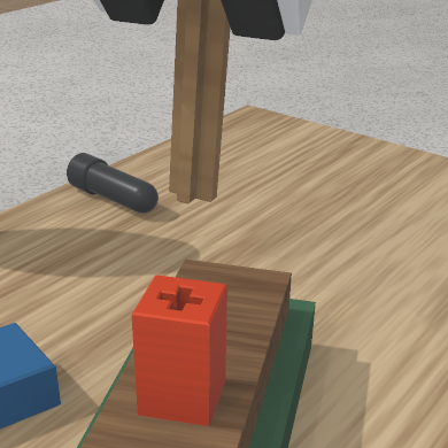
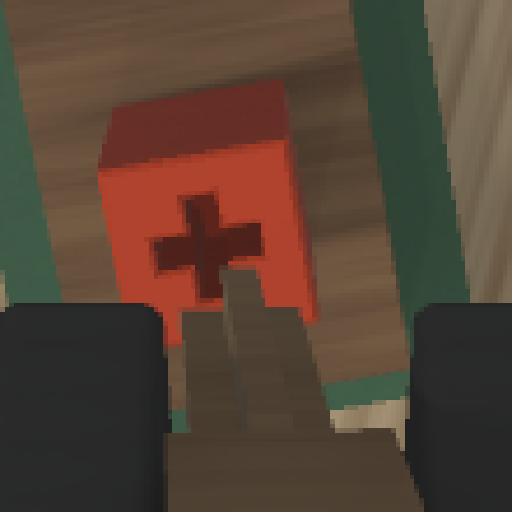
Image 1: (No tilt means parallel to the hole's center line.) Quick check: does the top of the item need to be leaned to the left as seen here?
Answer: Yes.

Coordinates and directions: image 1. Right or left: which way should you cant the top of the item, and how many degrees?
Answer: Left, 4 degrees

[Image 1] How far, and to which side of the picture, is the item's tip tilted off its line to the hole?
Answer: 4° to the left

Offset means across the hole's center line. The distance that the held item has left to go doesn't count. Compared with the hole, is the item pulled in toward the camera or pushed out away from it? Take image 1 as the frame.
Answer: Pulled in

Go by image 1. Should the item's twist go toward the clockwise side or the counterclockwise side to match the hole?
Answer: counterclockwise

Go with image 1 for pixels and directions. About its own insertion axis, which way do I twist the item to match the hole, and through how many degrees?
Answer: Counterclockwise, through 10 degrees.

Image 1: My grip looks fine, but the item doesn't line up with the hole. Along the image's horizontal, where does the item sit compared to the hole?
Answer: To the right of it.
